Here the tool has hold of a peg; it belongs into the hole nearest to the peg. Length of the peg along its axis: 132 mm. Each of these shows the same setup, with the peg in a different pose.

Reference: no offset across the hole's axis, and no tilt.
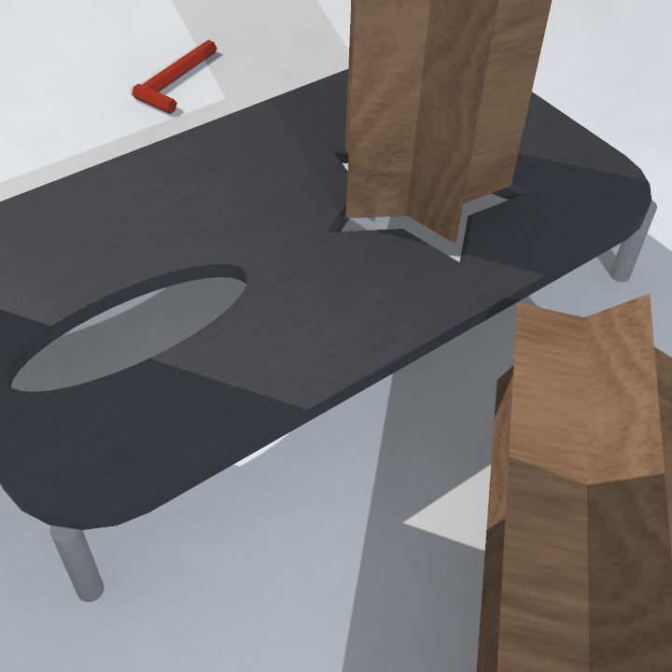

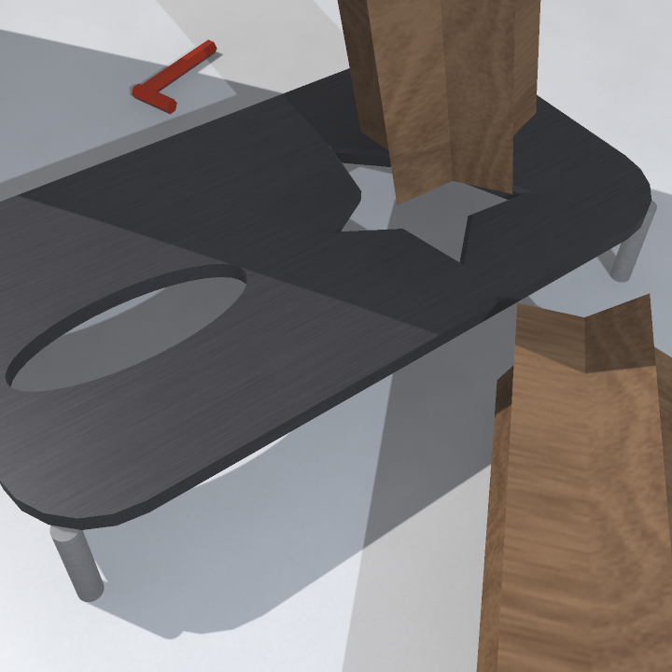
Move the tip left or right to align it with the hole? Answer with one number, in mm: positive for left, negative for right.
6
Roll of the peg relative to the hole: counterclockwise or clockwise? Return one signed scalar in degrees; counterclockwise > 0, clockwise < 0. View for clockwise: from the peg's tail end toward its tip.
17
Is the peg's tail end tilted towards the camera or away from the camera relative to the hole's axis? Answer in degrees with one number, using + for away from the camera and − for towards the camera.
-9
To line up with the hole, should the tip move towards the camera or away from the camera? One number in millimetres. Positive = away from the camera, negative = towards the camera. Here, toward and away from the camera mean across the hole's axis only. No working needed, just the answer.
-6
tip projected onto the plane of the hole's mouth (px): (445, 176)
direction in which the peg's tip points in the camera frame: [0.15, 0.55, 0.82]

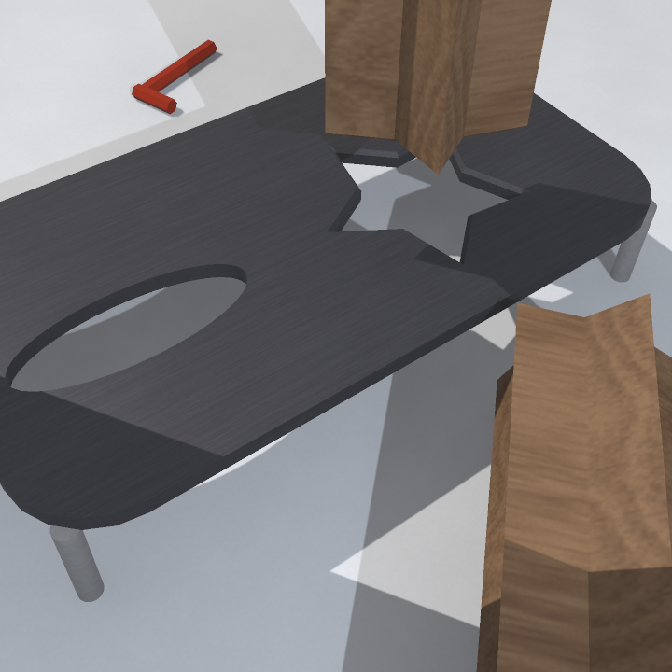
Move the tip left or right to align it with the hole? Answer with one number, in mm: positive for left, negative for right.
-1
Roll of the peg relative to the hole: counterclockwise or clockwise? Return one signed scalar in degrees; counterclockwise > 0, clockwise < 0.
-14
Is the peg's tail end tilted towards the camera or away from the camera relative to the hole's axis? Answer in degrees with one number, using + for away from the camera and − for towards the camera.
1
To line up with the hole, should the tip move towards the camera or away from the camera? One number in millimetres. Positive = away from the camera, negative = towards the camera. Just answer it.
9
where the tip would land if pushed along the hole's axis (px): (410, 212)
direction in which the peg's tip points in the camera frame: [-0.01, 0.68, 0.73]

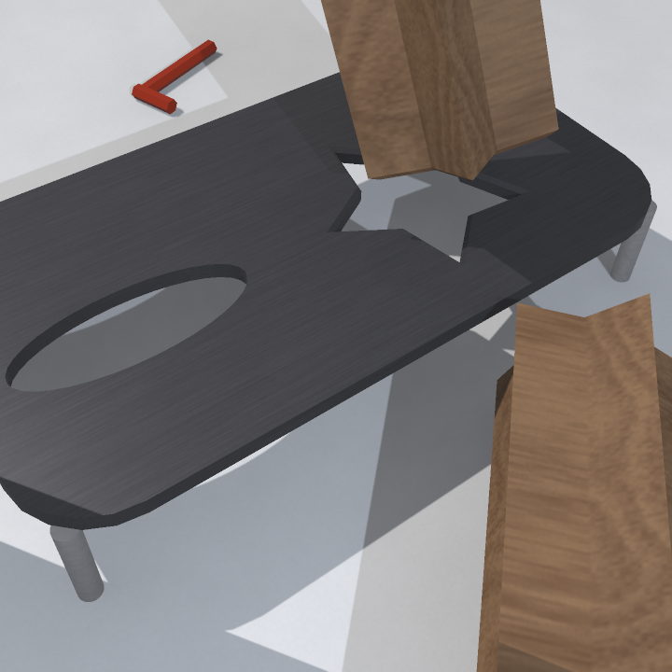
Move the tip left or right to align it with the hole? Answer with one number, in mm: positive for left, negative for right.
7
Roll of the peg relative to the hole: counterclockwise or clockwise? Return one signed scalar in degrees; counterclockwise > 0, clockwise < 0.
-15
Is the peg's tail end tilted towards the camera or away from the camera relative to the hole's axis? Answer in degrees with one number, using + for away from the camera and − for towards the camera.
15
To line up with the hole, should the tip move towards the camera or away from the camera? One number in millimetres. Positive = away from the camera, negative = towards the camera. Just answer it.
5
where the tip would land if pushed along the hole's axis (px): (449, 206)
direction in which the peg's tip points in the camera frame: [0.26, 0.83, 0.50]

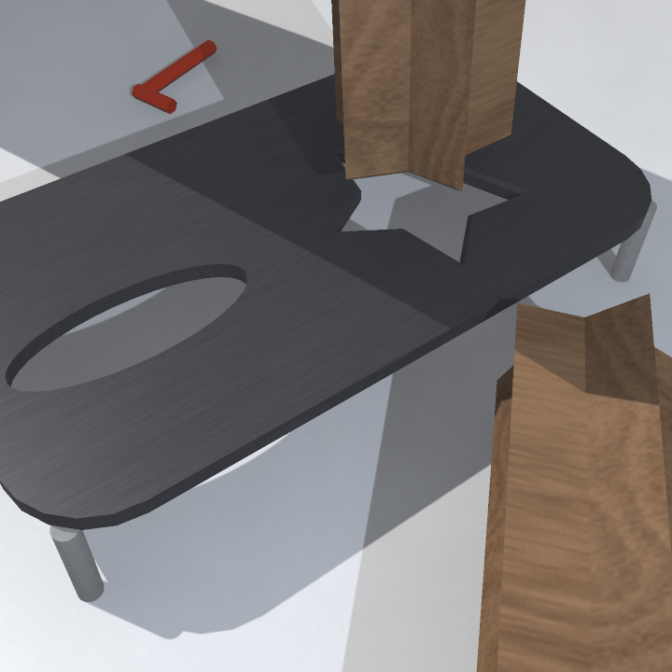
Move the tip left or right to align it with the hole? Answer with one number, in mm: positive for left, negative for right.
-2
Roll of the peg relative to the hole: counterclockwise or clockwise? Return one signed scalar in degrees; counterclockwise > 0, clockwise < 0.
5
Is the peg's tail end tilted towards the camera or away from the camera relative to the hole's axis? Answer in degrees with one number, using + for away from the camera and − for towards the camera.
4
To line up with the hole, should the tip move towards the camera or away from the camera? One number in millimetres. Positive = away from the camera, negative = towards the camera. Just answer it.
-2
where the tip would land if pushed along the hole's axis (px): (412, 183)
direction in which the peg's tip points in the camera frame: [0.03, 0.72, 0.69]

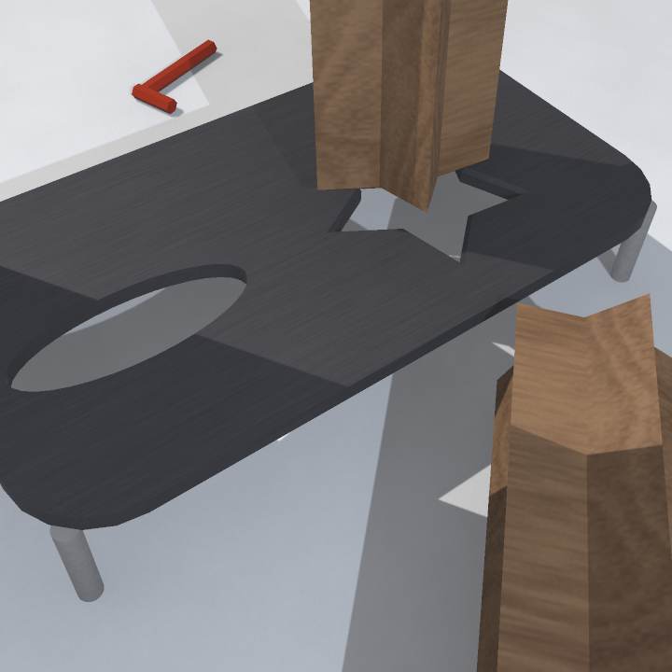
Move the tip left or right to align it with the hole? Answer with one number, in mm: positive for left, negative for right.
-6
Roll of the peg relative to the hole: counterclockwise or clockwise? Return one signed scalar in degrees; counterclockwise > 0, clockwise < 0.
-2
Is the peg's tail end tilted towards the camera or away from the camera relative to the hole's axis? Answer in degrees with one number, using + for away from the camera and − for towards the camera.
3
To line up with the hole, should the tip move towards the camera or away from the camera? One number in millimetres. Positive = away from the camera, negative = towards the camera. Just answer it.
-2
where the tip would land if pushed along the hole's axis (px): (393, 180)
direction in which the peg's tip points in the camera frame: [0.01, 0.70, 0.71]

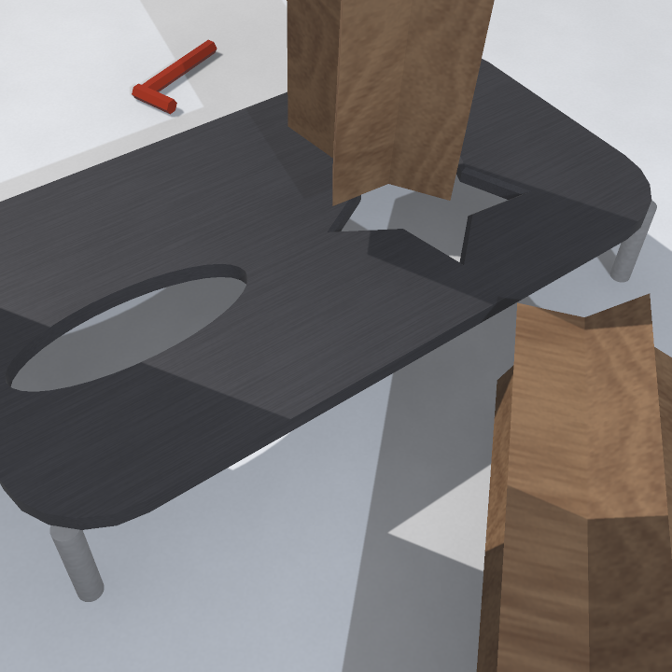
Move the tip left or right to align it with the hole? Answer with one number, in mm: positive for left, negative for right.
-9
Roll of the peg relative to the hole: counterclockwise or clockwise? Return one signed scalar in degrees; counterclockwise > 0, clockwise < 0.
24
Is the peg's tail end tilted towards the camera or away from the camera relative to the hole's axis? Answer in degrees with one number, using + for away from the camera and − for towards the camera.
-8
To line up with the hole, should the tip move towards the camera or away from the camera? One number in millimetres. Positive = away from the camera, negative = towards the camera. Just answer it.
2
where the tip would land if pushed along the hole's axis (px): (377, 191)
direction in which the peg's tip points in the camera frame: [-0.04, 0.54, 0.84]

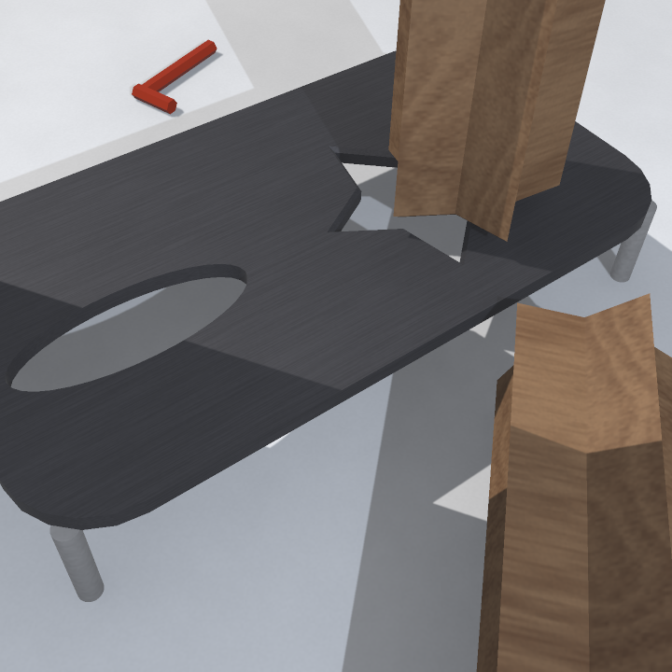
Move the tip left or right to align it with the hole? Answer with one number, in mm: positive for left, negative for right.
10
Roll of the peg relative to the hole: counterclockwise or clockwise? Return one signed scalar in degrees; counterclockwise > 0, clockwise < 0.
0
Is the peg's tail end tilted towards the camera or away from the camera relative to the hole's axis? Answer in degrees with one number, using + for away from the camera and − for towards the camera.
3
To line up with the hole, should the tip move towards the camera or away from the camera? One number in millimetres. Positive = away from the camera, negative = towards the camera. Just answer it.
1
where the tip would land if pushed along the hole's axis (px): (463, 198)
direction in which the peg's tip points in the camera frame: [-0.03, 0.70, 0.72]
